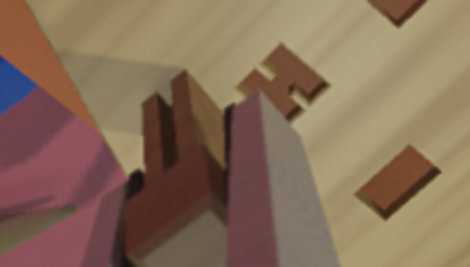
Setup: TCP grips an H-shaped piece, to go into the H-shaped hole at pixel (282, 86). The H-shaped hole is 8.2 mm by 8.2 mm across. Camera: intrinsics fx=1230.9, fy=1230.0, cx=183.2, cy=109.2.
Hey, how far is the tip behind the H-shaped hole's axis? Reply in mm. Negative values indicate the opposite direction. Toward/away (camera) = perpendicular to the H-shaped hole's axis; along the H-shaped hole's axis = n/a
3.5

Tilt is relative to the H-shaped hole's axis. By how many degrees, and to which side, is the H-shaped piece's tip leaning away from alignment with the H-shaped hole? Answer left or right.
6 degrees, left

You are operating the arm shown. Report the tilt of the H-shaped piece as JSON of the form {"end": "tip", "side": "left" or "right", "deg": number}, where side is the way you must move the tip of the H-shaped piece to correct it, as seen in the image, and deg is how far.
{"end": "tip", "side": "right", "deg": 6}

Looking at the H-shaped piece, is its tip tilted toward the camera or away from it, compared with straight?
away

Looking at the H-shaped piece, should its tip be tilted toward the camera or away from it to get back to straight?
toward

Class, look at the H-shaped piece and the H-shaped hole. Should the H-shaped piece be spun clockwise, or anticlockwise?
anticlockwise

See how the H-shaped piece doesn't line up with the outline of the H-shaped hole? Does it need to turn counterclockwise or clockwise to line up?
counterclockwise
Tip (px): [181, 106]
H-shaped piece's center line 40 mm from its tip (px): [200, 248]
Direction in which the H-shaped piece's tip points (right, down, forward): [-0.05, -0.34, 0.94]
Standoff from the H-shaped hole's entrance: 0.8 mm
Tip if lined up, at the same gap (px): [282, 89]
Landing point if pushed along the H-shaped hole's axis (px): [181, 104]
